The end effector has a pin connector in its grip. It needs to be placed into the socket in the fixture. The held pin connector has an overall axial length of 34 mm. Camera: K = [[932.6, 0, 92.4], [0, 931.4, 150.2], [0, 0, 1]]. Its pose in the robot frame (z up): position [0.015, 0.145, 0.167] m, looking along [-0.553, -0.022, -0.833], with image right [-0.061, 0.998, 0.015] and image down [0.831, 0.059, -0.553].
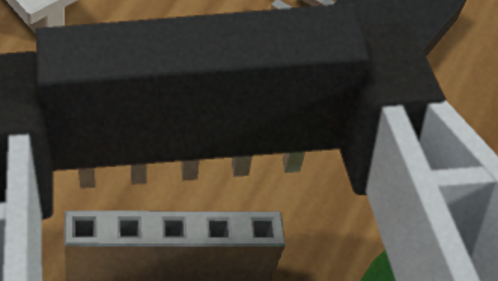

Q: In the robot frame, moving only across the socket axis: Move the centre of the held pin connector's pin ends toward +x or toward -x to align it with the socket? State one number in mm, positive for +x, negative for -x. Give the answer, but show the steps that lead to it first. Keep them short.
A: Move to the right ≈ -0.8 mm, along [0.15, 0.99, 0.00]
Move further from the camera ≈ 2.4 mm, along [-0.99, 0.15, 0.00]
x: -0.8 × 0.15 + 2.4 × -0.99 = -2.5 mm
Final answer: -2.5

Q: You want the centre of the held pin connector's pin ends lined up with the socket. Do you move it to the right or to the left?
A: left

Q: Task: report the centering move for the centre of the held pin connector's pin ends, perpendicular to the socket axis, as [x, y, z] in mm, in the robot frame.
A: [-2.5, -0.4, 0.0]

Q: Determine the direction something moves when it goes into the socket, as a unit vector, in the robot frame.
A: [0.00, 0.00, -1.00]

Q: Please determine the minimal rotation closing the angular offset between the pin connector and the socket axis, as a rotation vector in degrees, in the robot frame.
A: [-4, -3, 0]

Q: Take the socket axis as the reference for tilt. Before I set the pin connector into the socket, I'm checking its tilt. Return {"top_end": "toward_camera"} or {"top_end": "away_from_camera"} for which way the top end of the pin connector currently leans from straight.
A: {"top_end": "toward_camera"}

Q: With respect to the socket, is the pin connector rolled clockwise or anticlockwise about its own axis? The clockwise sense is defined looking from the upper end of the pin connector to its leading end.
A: anticlockwise

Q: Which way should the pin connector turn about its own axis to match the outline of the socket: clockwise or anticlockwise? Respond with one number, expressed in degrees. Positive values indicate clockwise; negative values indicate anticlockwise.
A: 3

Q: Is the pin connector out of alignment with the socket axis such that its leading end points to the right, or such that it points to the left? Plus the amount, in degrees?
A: right, 3°

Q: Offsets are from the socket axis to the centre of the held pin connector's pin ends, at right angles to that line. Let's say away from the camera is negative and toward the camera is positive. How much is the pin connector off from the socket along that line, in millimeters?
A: +2.4 mm

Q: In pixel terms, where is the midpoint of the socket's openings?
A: (174, 227)

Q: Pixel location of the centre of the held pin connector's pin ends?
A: (189, 173)

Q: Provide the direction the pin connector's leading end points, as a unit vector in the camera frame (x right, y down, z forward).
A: [0.05, 0.51, 0.86]

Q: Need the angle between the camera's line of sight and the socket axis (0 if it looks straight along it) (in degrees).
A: 29°

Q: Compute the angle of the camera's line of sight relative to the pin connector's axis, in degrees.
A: 29°

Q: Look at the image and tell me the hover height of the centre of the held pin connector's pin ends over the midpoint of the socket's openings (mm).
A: 21.9 mm

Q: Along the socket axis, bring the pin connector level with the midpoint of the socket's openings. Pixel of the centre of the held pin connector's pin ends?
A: (176, 239)

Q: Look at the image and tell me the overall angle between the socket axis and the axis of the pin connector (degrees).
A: 5°
